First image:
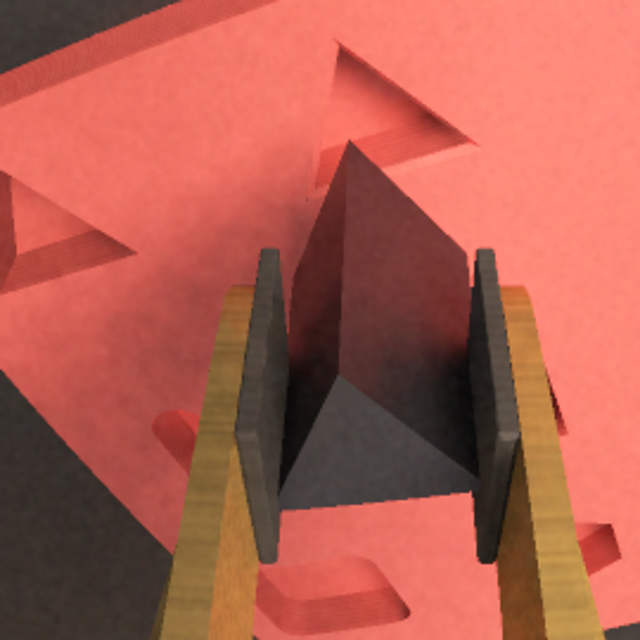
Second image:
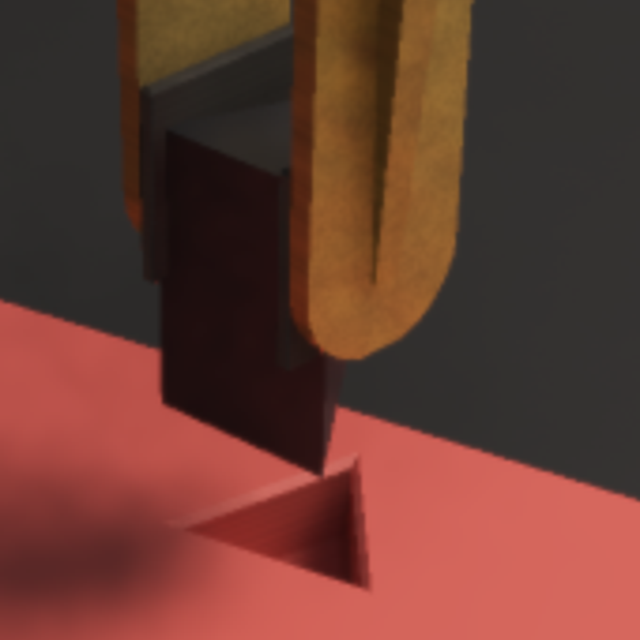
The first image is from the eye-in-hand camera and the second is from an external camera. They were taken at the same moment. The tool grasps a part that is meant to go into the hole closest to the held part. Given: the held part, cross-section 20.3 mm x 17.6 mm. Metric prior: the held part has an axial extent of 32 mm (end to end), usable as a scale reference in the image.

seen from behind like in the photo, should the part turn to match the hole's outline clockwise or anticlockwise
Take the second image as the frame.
anticlockwise

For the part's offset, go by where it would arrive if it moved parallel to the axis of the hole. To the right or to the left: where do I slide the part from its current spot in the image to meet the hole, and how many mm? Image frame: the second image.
To the right, 2.4 mm

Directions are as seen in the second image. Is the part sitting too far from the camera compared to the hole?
No

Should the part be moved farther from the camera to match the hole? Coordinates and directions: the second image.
Yes
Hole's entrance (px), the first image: [374, 132]
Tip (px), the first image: [369, 226]
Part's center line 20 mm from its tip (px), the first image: [368, 358]
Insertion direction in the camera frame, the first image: [0.00, -0.61, 0.80]
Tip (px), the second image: [276, 414]
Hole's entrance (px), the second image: [298, 521]
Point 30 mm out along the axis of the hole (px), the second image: [303, 279]
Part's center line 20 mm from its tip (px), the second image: [279, 247]
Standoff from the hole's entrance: 14.8 mm
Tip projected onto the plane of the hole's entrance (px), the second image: [274, 530]
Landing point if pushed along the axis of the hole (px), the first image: [370, 151]

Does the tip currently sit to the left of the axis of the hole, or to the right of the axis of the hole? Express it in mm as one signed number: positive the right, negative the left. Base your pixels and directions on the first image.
-0.4
